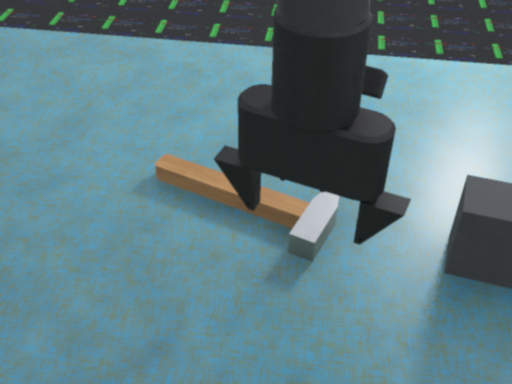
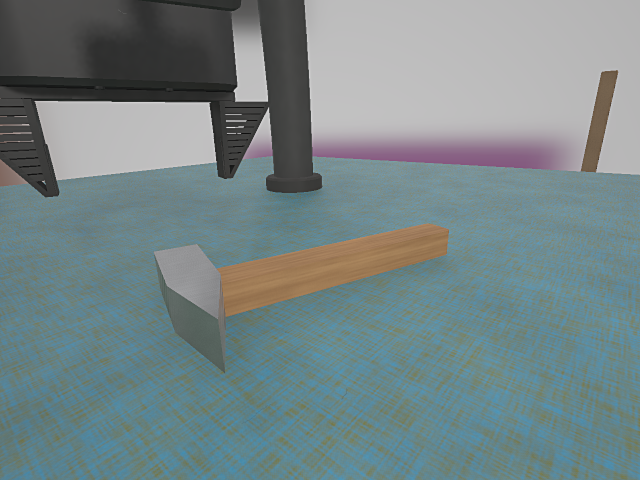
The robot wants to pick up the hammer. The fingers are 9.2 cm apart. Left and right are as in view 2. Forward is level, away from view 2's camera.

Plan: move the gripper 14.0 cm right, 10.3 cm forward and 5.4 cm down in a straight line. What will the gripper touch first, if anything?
Nothing
